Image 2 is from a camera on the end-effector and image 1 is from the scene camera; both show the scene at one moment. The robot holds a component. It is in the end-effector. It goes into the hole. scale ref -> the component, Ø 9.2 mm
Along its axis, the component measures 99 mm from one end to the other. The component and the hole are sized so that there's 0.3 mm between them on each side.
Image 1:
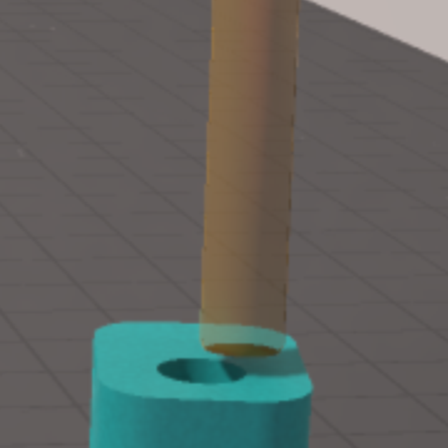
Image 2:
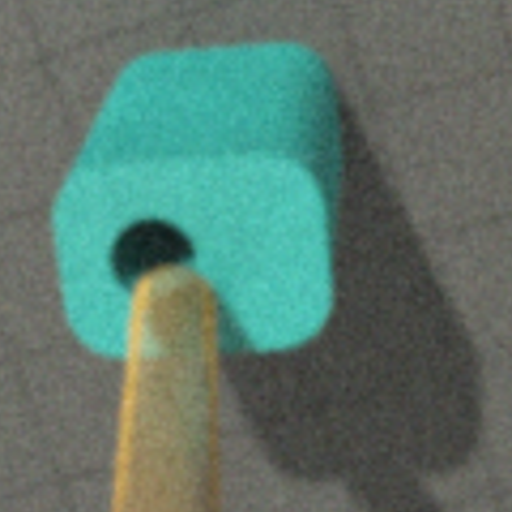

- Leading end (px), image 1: [241, 350]
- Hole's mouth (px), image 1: [201, 370]
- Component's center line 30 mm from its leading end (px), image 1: [253, 75]
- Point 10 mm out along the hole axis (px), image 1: [206, 281]
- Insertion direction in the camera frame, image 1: [-0.02, 0.98, 0.22]
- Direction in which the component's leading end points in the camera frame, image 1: [-0.02, 0.99, 0.13]
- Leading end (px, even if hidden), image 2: [174, 302]
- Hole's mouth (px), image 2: [153, 260]
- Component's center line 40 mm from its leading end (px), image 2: [168, 460]
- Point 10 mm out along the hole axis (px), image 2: [142, 293]
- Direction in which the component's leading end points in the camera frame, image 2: [0.00, -0.34, 0.94]
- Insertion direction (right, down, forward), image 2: [0.09, -0.35, 0.93]
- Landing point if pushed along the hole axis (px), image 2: [176, 296]
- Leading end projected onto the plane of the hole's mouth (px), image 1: [240, 367]
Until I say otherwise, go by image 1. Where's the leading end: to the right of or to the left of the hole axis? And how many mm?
Right, 4.2 mm
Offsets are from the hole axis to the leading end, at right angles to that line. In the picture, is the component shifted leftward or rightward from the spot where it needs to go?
It's shifted rightward.
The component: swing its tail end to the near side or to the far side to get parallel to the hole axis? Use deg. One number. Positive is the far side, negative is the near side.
-5
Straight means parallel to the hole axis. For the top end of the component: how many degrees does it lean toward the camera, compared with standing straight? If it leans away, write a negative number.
-5°
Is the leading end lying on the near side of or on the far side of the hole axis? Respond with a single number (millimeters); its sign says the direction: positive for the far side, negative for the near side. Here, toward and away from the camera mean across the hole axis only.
2.4
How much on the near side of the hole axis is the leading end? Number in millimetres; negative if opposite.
-2.4
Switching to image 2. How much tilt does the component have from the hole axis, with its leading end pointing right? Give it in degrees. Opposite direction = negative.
-5
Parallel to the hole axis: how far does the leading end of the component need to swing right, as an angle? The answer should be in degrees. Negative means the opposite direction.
5
